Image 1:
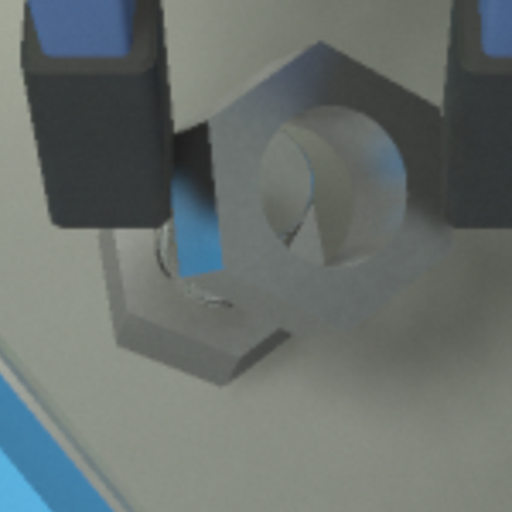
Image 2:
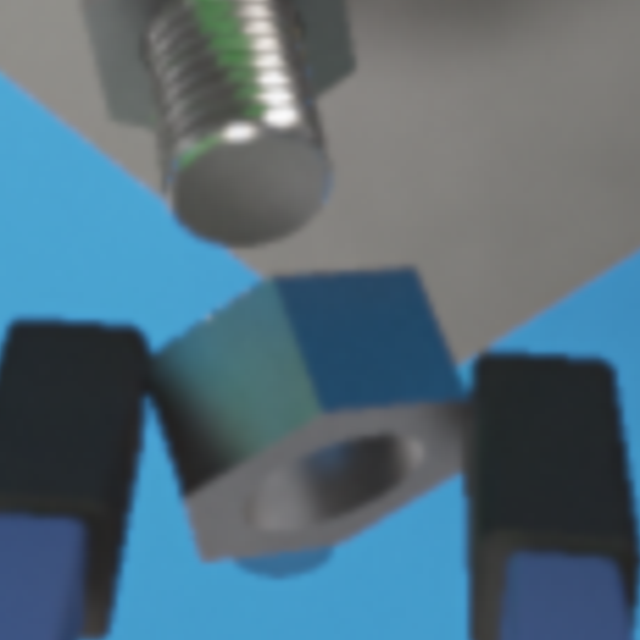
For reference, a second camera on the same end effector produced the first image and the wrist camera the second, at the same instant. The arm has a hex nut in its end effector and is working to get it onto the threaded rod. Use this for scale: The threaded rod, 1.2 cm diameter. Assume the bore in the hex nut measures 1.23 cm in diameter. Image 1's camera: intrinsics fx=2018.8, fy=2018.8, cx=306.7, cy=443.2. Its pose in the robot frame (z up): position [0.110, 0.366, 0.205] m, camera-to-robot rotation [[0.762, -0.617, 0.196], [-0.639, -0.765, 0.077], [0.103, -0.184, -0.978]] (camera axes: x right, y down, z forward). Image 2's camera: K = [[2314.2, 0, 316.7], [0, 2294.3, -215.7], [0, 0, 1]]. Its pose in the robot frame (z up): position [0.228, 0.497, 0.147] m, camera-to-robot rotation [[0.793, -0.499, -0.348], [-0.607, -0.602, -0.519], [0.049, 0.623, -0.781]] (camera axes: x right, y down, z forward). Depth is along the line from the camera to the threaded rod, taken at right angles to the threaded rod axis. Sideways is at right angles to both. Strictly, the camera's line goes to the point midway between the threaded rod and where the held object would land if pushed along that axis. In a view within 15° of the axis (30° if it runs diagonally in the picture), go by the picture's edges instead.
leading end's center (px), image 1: (284, 200)
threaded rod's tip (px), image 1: (249, 178)
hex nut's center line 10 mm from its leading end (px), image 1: (333, 186)
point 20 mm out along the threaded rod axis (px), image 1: (293, 77)
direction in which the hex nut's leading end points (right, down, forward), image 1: [-0.38, -0.01, 0.92]
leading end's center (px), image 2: (283, 346)
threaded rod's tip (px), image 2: (249, 192)
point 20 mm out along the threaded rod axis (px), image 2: (289, 415)
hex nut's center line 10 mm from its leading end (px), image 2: (332, 480)
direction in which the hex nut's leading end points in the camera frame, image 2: [-0.32, -0.73, 0.61]
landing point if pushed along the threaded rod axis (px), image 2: (265, 248)
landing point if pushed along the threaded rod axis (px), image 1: (264, 240)
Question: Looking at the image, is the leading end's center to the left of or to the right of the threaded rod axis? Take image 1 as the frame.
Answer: right
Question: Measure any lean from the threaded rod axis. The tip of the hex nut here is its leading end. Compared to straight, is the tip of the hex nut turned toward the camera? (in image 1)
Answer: No
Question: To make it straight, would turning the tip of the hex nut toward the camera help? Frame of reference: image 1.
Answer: Yes
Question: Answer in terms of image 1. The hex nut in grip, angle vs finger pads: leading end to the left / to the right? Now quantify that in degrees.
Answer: left, 22 degrees
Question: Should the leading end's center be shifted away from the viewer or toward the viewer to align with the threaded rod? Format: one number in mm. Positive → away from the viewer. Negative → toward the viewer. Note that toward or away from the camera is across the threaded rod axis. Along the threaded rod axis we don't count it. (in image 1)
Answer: 4.7
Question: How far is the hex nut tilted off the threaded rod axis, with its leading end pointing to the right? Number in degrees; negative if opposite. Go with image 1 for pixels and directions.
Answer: -16
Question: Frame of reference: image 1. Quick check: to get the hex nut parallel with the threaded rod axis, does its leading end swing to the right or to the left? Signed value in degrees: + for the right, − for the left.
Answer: 16
